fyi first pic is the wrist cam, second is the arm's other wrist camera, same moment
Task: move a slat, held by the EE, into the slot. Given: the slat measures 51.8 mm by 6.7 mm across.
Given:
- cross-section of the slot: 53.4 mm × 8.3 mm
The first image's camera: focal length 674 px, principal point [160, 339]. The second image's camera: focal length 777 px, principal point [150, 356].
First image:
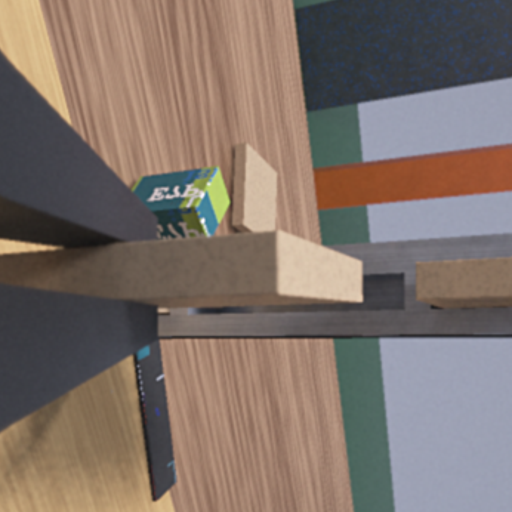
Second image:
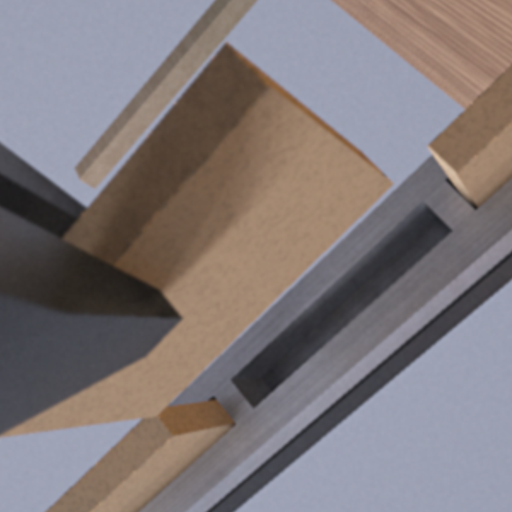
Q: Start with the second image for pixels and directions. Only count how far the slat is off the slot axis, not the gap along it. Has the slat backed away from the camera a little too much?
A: Yes
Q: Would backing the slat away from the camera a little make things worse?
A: Yes
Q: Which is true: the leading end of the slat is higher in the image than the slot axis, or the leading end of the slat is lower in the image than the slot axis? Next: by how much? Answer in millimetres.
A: higher, 0.3 mm
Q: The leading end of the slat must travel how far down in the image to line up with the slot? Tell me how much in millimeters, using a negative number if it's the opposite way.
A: 0.3
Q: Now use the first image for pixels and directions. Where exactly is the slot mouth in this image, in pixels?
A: [288, 295]
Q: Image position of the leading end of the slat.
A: [217, 288]
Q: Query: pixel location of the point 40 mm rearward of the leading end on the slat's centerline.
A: [101, 277]
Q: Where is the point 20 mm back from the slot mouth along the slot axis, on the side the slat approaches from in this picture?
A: [258, 290]
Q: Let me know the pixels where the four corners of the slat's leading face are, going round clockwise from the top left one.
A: [96, 277], [361, 261], [362, 302], [97, 310]
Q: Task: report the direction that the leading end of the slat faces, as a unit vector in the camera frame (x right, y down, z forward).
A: [0.45, -0.03, 0.89]
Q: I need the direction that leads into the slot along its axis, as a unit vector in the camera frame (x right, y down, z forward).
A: [0.48, -0.01, 0.88]
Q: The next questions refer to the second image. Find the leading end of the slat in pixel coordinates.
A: [252, 294]
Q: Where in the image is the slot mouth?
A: [333, 310]
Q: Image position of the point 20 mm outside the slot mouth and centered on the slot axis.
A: [304, 305]
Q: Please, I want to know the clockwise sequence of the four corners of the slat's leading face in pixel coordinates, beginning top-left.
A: [363, 152], [394, 184], [156, 416], [134, 385]
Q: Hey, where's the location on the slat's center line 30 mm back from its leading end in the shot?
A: [155, 277]
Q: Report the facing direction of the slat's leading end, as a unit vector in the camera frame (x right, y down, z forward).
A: [0.51, 0.00, 0.86]
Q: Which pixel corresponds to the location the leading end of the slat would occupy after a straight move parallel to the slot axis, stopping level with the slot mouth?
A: [329, 307]
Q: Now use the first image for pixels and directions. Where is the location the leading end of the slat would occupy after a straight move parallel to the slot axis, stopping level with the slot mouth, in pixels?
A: [289, 299]
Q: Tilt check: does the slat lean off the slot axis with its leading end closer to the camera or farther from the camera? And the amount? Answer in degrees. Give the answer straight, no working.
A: farther, 2°
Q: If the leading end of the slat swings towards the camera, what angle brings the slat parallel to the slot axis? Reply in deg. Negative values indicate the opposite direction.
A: 2
